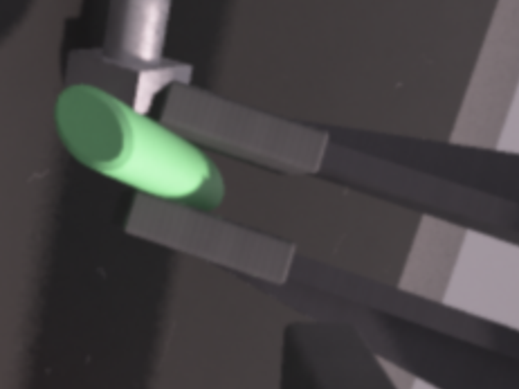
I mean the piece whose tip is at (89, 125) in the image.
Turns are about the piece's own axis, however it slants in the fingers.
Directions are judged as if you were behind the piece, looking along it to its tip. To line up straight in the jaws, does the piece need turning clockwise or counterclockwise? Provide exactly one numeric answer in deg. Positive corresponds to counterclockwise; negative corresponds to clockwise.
-27
